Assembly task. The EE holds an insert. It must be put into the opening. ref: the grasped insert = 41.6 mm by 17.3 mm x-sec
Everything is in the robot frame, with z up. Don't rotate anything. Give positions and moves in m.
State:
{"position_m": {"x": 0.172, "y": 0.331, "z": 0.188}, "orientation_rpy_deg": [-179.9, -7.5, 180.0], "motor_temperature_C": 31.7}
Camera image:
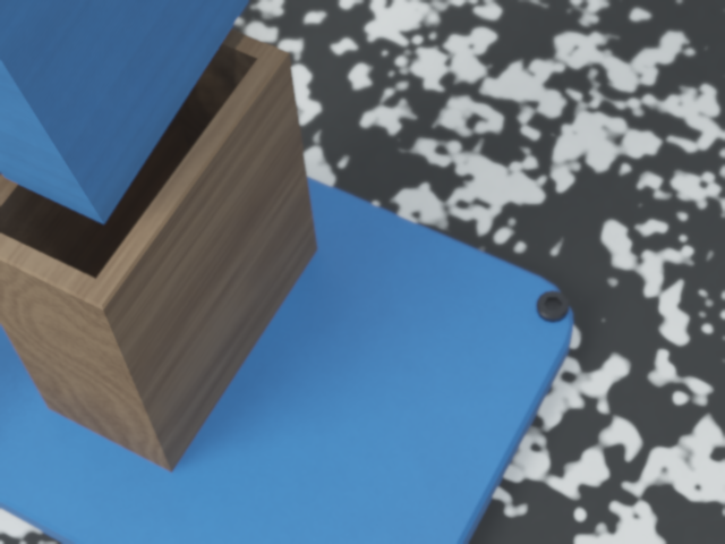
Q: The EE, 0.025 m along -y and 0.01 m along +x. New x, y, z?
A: {"x": 0.182, "y": 0.306, "z": 0.188}
